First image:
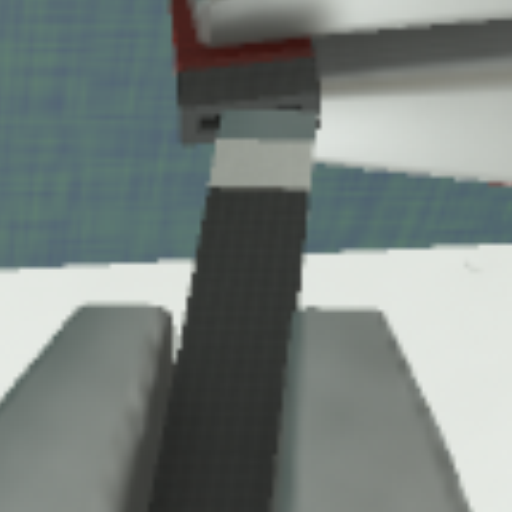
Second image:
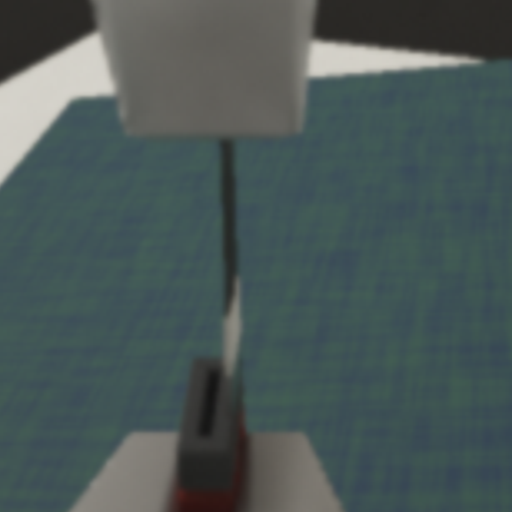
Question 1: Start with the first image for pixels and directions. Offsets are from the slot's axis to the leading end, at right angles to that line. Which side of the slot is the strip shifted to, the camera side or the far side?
The camera side, 2 mm.
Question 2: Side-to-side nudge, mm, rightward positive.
-2 mm
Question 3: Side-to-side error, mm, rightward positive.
2 mm
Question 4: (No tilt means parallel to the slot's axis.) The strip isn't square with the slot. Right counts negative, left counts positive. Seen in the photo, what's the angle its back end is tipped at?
12°
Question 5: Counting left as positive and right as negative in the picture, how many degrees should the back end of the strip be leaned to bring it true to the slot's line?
-12°
